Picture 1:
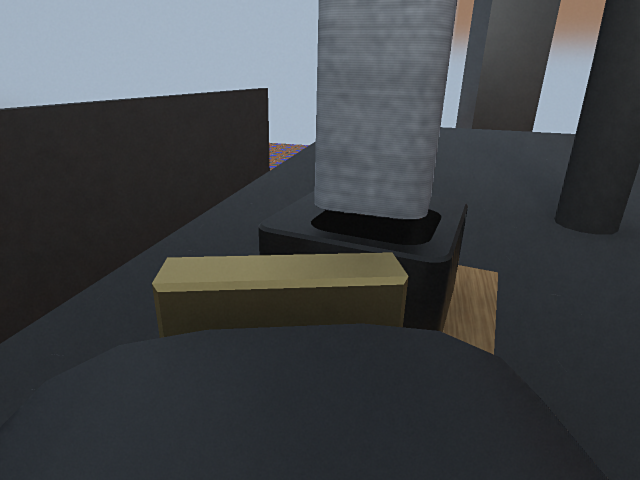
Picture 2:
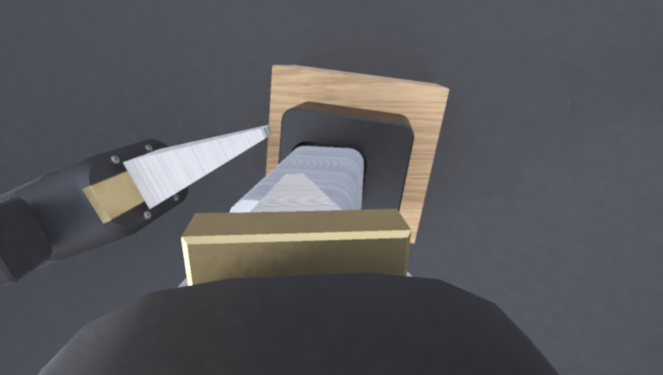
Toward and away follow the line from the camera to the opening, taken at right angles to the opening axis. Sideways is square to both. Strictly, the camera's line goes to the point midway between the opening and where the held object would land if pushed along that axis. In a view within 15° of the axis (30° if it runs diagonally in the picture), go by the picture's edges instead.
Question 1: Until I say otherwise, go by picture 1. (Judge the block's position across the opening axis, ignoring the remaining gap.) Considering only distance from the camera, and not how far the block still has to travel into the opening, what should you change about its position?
Move it closer to the camera

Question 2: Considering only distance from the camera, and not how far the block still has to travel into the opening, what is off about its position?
It is too far from the camera

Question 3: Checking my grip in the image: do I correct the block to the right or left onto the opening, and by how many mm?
Right, 2 mm

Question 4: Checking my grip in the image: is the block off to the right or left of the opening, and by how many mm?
Left, 2 mm

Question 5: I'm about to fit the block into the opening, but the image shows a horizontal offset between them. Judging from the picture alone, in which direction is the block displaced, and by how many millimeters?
Left, 2 mm.
